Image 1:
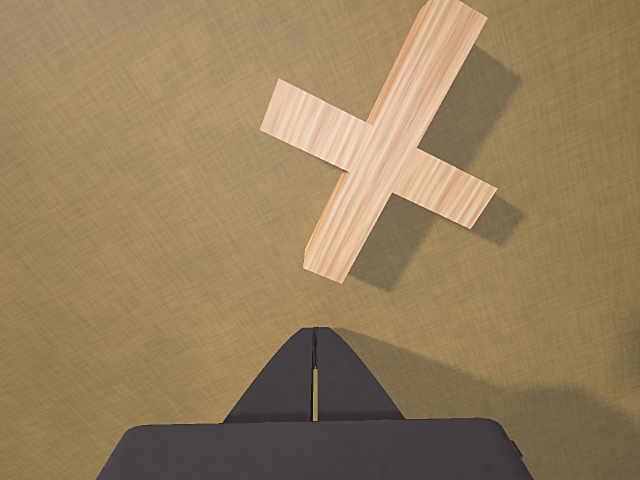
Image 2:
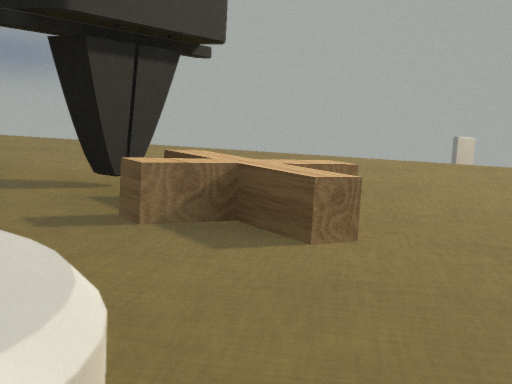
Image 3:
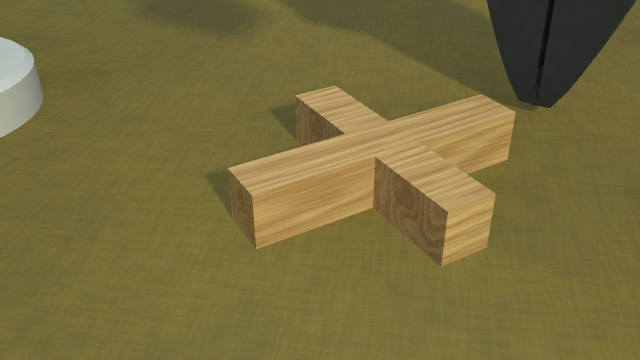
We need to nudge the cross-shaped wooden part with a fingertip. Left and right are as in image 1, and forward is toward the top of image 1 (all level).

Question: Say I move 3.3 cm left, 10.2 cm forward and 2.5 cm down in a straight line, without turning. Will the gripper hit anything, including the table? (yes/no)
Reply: yes
